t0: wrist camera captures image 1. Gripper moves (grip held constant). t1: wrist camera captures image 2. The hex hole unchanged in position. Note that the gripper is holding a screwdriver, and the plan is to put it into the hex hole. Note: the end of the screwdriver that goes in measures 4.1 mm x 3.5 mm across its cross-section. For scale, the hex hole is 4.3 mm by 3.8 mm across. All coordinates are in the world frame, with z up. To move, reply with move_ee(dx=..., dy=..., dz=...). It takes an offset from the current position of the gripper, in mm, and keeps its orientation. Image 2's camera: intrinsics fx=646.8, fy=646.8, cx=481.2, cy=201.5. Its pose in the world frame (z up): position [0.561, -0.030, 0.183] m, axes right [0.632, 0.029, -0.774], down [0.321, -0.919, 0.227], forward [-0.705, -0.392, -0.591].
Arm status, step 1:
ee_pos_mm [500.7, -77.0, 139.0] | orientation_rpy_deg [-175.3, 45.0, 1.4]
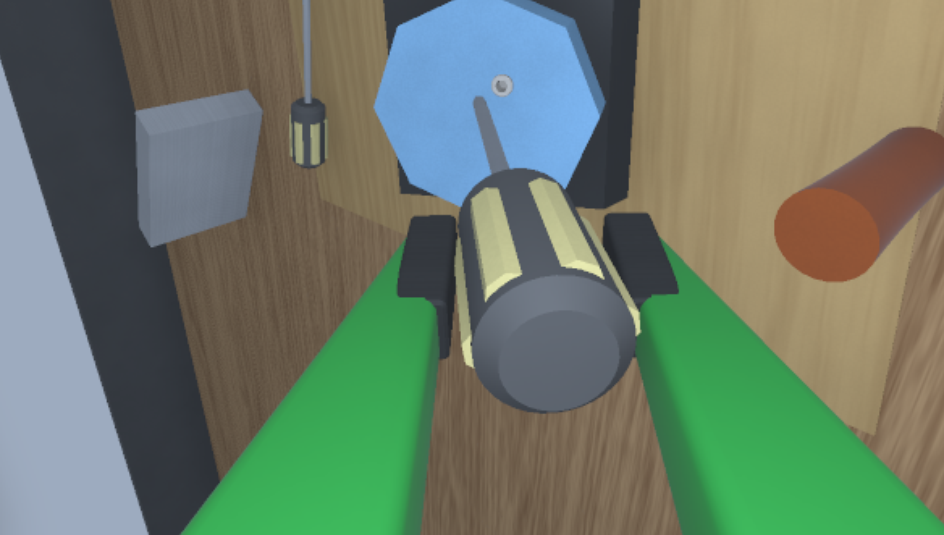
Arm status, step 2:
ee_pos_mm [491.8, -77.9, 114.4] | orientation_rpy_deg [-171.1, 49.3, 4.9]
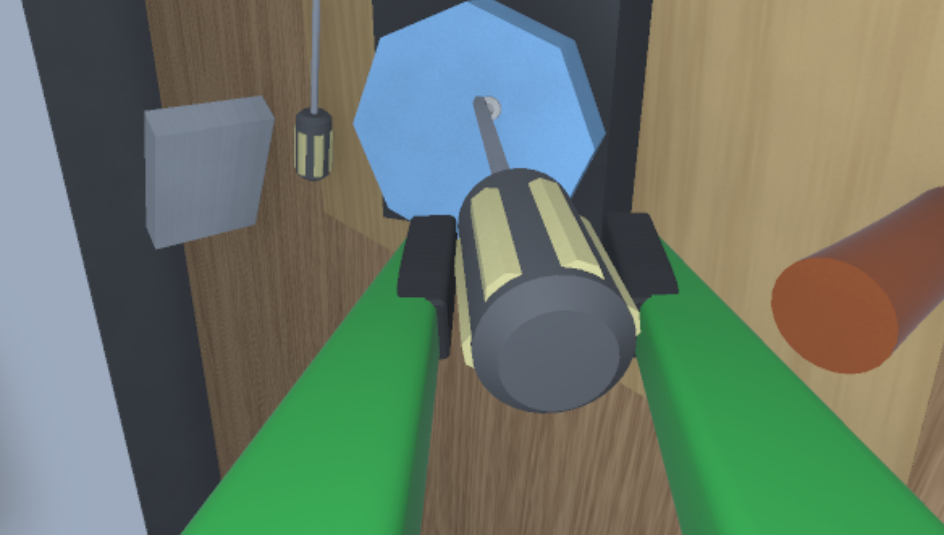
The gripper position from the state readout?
[491.8, -77.9, 114.4]
